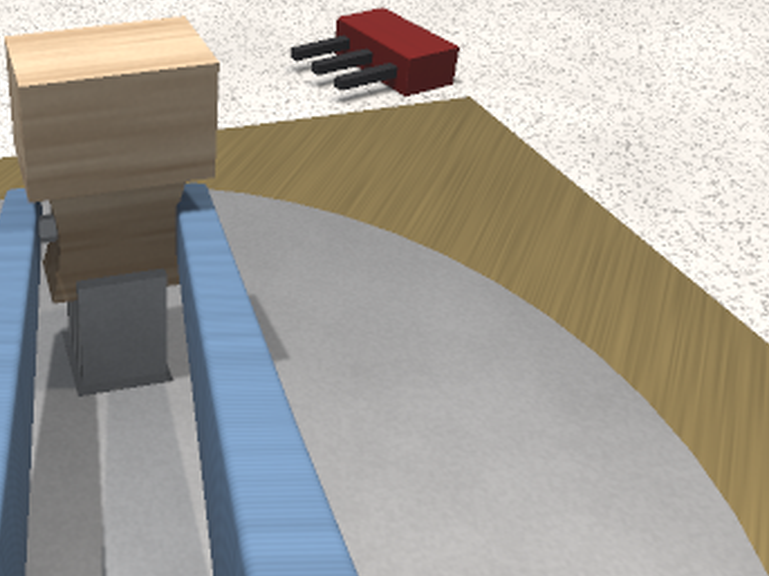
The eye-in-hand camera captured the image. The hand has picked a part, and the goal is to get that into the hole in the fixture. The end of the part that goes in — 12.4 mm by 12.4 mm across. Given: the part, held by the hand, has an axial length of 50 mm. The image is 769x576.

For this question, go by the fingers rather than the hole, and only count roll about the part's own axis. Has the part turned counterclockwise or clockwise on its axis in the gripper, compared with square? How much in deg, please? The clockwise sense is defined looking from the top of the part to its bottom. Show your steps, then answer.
Across its bottom, its midline runs from (77, 357) to (154, 345)
Square in the fingers, that would run from (77, 352) to (155, 350)
So it's rolled about 11° counterclockwise
So: 11° counterclockwise
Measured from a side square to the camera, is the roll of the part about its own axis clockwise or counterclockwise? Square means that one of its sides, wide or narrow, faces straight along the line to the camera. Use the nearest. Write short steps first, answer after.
Across its bottom, its midline runs from (77, 357) to (154, 345)
Square to the camera, that would run from (77, 352) to (155, 350)
So it's rolled about 11° counterclockwise
So: Counterclockwise
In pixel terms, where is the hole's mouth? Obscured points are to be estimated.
(115, 355)
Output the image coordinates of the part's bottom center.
(116, 351)
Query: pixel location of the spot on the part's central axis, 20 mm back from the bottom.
(113, 244)
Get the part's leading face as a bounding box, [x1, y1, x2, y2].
[71, 320, 164, 385]
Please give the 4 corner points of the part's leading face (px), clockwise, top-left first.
(71, 331), (144, 320), (164, 372), (85, 385)
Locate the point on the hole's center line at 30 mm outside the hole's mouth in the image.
(110, 187)
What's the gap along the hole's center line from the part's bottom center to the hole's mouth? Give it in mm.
0.1 mm
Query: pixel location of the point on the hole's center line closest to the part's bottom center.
(115, 354)
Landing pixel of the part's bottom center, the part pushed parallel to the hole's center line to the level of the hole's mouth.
(116, 352)
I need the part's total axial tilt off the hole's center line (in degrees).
0
